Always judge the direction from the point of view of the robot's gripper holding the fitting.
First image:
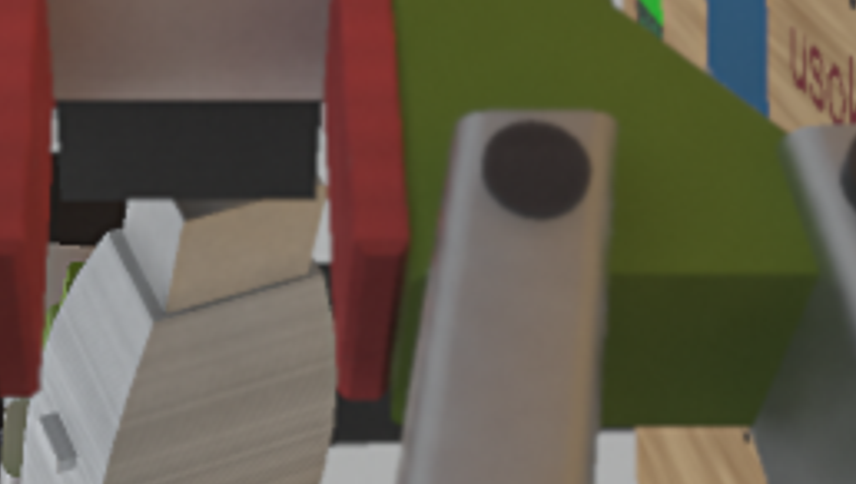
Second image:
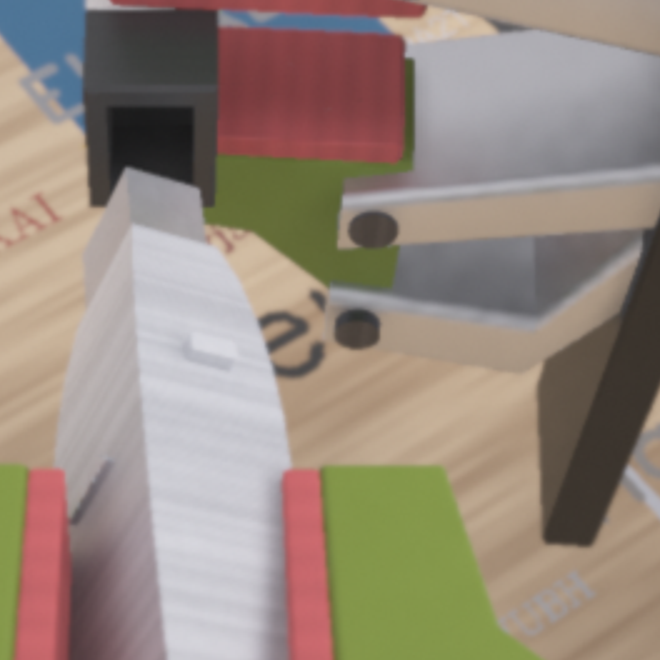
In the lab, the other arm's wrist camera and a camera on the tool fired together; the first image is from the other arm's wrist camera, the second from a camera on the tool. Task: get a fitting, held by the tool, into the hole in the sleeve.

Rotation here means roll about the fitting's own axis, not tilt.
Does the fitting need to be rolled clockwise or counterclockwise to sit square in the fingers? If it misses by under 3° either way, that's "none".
Counterclockwise

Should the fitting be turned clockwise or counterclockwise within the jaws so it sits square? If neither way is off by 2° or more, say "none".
Counterclockwise
